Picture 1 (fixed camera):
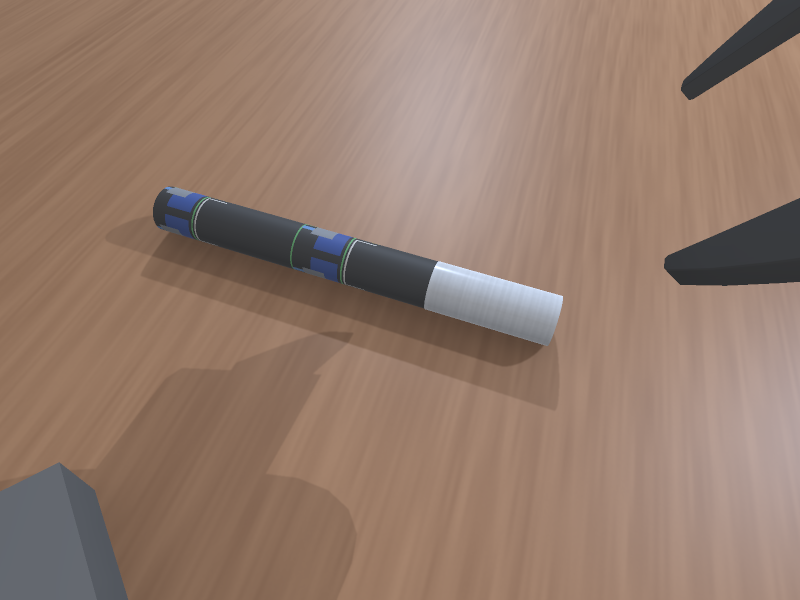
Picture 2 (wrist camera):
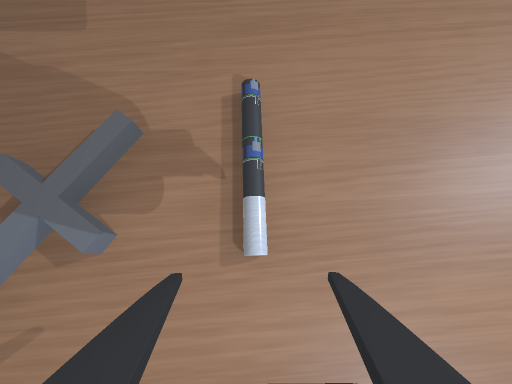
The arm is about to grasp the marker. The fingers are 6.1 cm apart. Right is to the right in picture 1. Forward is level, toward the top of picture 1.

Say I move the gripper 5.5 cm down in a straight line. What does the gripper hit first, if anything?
Nothing
